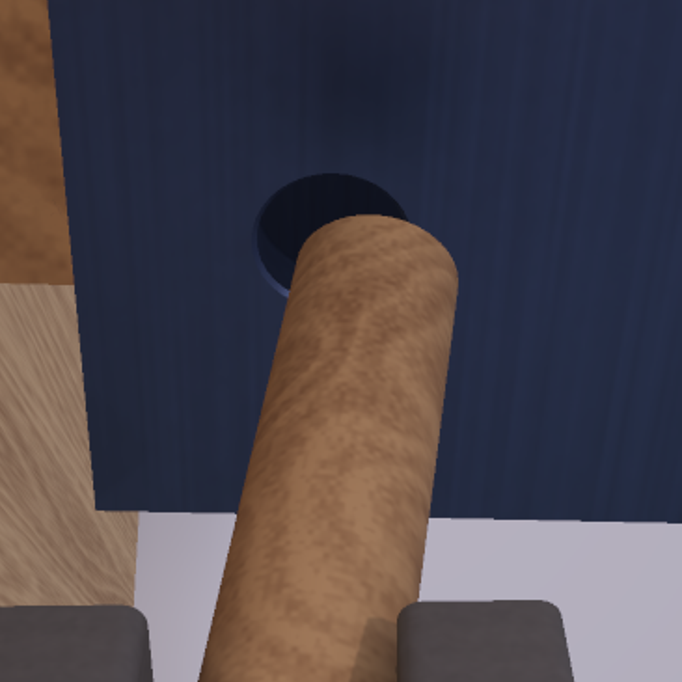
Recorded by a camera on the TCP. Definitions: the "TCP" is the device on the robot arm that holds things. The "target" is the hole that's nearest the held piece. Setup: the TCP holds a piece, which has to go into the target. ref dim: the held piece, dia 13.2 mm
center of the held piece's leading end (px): (376, 277)
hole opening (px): (331, 243)
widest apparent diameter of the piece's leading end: 163 px
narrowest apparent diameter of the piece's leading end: 119 px
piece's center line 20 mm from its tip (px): (343, 464)
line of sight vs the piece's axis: 43°
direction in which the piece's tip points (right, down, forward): [0.13, -0.72, 0.69]
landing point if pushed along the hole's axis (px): (374, 179)
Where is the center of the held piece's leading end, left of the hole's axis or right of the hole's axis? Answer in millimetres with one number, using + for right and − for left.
3.8
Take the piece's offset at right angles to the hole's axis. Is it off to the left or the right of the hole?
right
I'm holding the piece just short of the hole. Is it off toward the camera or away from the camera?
It's off toward the camera.
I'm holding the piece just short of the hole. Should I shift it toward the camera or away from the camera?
I should shift it away from the camera.
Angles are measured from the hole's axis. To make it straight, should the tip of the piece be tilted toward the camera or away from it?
The tip should be tilted 9° away from the camera.
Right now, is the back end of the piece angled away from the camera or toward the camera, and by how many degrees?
Away from the camera, 9 degrees
